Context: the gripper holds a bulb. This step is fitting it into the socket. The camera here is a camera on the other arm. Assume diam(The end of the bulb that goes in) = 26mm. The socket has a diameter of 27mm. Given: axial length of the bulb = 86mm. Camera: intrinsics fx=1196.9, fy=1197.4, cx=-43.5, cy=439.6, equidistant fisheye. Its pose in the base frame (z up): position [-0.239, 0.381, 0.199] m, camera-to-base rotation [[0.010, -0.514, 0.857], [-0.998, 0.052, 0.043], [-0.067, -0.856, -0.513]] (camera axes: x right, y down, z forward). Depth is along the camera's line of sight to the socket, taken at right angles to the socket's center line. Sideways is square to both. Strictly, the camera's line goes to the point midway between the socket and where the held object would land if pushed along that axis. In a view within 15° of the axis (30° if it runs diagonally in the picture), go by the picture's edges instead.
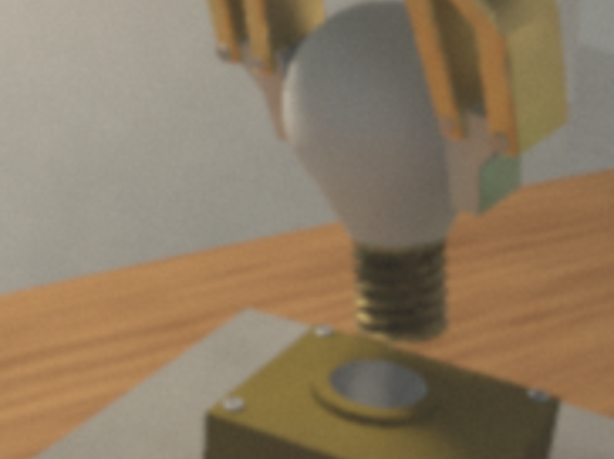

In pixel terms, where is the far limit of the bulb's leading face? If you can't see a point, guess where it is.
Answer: x=403, y=316
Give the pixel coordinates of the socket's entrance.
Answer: x=377, y=383
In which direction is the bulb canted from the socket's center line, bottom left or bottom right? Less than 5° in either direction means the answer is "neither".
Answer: Right
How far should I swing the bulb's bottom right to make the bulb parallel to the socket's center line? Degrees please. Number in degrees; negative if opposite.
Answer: -8
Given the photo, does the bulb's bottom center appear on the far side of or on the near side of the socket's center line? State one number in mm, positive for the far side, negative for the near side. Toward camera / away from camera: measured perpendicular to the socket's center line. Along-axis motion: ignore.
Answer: -0.5
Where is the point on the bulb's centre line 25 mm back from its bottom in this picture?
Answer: x=398, y=237
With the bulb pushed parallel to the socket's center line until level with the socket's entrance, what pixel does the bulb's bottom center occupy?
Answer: x=395, y=386
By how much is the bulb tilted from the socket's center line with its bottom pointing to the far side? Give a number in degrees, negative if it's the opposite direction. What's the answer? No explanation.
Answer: -7
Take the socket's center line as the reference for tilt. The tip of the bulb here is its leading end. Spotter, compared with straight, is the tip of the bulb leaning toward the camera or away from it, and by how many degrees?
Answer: Toward the camera, 7°
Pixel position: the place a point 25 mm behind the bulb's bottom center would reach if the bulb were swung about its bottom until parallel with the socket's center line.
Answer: x=411, y=241
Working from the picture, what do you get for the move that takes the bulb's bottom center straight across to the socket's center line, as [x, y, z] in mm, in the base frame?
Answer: [2.2, 4.5, 0.0]
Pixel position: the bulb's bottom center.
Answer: x=401, y=329
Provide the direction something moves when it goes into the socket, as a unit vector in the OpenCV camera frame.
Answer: [0.07, 0.86, 0.51]
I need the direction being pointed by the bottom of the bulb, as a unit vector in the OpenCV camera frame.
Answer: [0.15, 0.92, 0.37]
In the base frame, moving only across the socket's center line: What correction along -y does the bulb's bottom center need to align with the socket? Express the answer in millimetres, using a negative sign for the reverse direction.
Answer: -4.5
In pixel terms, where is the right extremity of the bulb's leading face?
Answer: x=445, y=329
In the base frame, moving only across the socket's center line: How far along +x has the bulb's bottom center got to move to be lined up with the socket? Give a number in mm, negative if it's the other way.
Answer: 2.2
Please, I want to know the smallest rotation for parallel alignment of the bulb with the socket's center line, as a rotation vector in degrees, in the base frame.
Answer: [5, -9, 0]
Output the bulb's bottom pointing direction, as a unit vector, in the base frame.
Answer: [-0.15, -0.08, -0.98]
